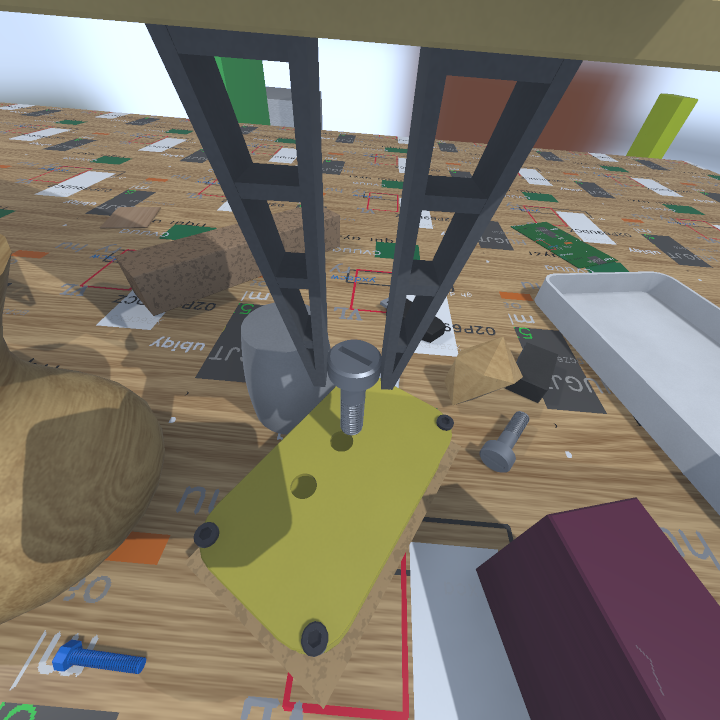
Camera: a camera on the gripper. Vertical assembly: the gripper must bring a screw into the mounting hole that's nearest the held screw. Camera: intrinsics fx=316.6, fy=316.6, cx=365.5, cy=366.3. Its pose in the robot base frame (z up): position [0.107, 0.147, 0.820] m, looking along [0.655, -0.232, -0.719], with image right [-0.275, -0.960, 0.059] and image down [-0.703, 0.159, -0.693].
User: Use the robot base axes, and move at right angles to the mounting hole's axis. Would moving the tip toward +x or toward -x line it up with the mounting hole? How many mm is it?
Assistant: 1.4 mm +x
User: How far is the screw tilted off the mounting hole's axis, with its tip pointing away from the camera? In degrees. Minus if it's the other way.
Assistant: 0
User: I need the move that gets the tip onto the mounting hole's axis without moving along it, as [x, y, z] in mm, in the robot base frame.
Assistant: [1.4, 3.2, 0.0]
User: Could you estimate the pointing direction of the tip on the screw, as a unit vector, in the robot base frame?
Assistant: [0.00, 0.00, -1.00]
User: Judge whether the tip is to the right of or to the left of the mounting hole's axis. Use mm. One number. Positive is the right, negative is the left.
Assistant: 3.5
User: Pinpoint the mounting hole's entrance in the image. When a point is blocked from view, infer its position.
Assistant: (341, 441)
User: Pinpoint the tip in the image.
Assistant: (351, 426)
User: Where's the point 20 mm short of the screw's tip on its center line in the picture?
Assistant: (353, 390)
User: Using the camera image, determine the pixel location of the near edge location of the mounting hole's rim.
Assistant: (341, 451)
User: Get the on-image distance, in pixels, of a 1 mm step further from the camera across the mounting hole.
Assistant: 2.3
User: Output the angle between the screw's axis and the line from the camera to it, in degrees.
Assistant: 33
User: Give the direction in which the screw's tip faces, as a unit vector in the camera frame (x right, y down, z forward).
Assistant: [-0.06, 0.69, 0.72]
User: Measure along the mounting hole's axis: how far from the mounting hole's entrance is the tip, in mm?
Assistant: 11.0 mm
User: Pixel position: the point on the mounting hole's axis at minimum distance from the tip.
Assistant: (341, 424)
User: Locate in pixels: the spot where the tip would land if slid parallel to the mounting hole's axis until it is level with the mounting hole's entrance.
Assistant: (350, 442)
